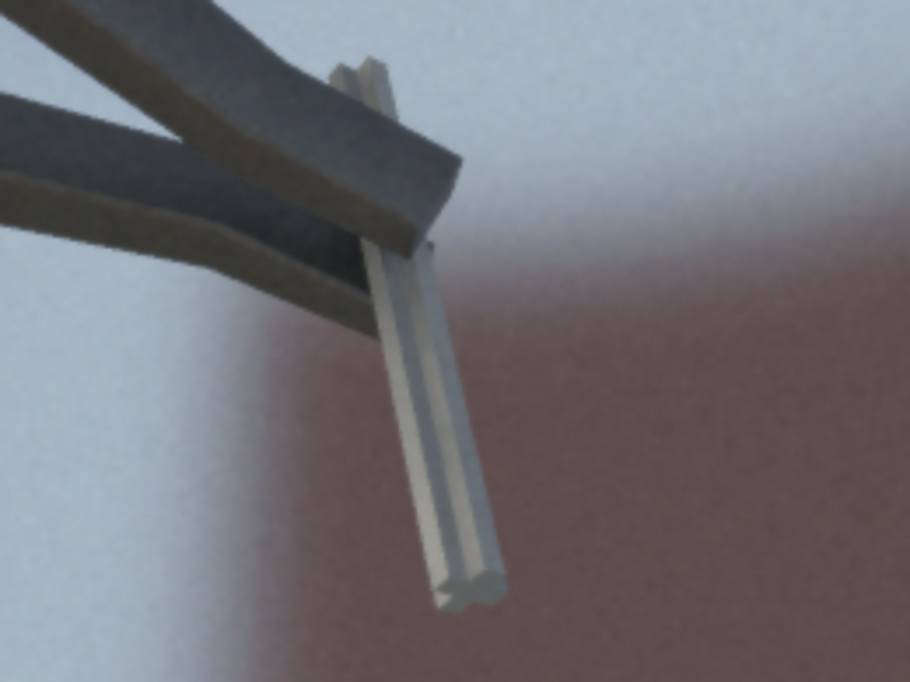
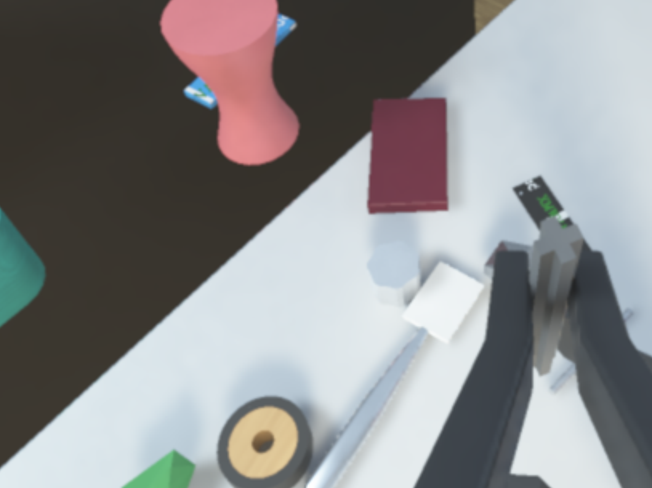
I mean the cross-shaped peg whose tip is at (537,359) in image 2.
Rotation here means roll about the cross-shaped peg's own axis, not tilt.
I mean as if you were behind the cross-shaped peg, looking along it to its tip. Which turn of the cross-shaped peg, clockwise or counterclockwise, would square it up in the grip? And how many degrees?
23.3 degrees clockwise
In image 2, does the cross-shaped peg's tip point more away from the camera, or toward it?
away
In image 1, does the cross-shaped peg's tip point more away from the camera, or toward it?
toward
